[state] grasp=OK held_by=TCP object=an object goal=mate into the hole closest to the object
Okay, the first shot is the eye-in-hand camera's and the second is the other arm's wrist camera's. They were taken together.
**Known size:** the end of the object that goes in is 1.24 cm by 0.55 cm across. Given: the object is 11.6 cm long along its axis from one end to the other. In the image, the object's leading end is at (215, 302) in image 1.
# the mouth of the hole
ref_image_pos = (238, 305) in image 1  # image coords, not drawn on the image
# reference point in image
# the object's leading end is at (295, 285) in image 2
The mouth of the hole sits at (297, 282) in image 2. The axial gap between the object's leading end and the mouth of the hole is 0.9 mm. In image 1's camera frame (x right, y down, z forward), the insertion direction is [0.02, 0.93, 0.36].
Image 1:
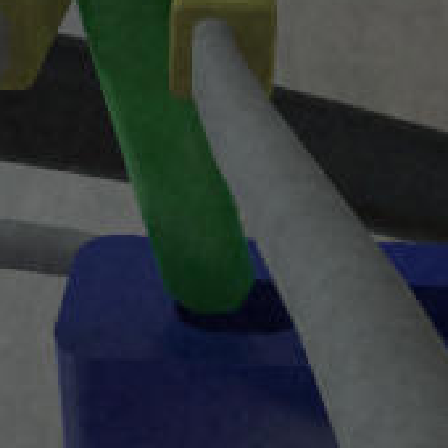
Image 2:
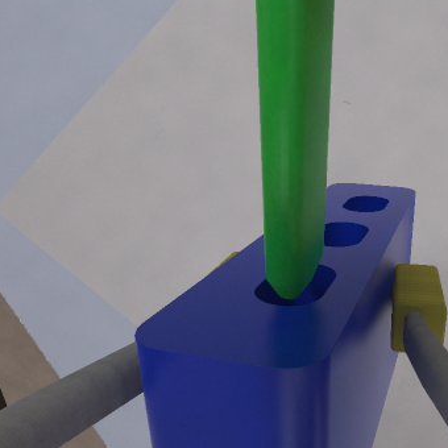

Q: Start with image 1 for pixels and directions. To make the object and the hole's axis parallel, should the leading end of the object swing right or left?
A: left
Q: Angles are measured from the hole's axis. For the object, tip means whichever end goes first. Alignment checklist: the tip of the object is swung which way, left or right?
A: right
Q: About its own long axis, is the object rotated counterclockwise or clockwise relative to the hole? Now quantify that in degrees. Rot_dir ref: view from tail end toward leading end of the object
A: clockwise, 6 degrees
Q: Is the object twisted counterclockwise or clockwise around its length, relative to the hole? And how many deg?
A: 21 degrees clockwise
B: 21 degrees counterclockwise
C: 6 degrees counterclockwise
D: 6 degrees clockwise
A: D
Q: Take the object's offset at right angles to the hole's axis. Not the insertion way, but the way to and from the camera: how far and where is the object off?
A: 1 mm too close to the camera
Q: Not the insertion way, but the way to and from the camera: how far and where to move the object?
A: 1 mm farther from the camera
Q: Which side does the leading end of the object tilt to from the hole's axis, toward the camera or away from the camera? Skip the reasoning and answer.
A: away
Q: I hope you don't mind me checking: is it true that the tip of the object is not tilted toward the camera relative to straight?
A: Yes
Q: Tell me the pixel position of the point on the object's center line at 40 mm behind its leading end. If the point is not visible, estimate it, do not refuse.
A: (143, 49)
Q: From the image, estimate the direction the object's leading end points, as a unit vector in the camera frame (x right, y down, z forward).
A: [0.22, 0.88, 0.42]
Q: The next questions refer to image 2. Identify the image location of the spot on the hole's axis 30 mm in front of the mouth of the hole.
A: (295, 78)
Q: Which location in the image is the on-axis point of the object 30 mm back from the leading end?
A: (296, 78)
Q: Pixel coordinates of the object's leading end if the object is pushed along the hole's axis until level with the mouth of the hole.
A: (295, 290)
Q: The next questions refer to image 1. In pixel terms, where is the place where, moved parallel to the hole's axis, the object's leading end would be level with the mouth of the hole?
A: (215, 308)
